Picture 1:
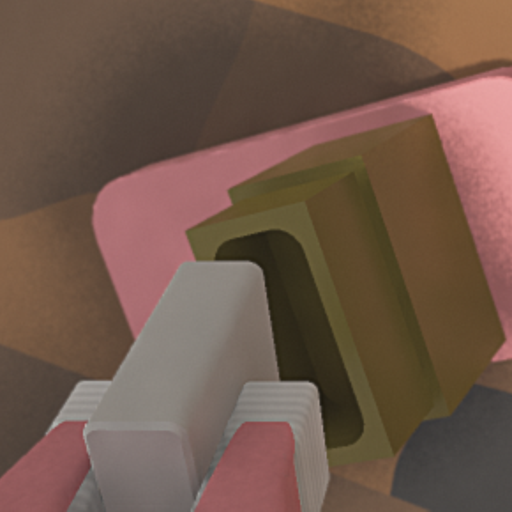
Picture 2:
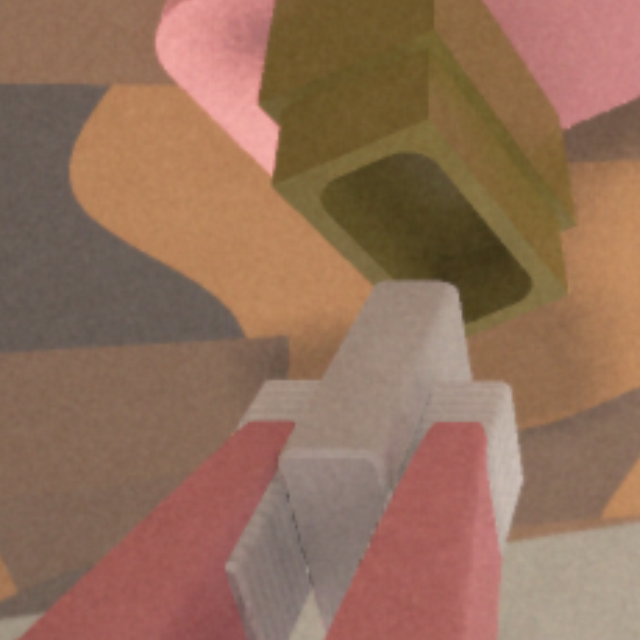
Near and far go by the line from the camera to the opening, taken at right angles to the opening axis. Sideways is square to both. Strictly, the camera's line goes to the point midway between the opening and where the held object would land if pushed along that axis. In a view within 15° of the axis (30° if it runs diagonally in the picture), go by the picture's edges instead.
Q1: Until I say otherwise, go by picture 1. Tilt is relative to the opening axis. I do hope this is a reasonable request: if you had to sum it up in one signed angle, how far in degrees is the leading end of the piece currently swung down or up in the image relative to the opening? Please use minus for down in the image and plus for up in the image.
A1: +20°
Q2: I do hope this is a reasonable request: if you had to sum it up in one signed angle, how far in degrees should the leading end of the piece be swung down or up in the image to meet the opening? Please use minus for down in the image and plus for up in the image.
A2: -20°
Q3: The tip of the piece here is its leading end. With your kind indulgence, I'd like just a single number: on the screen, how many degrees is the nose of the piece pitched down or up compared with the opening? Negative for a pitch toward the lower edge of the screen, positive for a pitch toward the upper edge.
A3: +20°
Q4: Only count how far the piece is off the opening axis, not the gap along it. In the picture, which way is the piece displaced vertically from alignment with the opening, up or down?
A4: Up
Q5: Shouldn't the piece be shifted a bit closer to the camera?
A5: No
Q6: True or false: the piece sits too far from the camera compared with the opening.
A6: False
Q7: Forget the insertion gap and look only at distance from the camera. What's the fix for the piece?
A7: Move it away from the camera.
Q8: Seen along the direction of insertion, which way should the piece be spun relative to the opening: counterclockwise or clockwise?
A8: It should be spun counterclockwise.
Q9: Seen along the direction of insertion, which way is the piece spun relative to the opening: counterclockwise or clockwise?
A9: It's spun clockwise.
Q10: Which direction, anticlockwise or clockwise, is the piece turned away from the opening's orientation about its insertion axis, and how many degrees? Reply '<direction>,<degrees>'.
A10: clockwise,20
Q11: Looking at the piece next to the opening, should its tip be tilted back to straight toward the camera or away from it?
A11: Its tip should be tilted back toward the camera.
